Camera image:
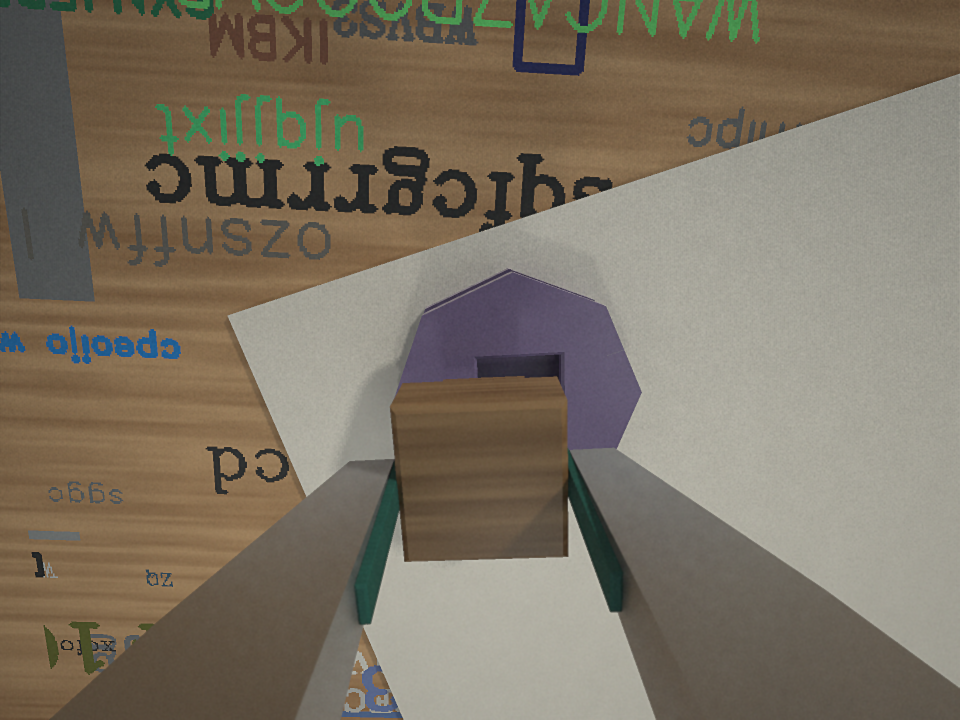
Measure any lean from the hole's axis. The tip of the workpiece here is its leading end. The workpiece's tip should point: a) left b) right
a
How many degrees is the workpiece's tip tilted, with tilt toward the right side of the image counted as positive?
3°
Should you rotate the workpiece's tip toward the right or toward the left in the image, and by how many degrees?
Toward the left, 3°
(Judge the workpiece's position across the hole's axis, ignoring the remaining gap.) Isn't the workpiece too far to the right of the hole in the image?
No
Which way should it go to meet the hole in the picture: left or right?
Right
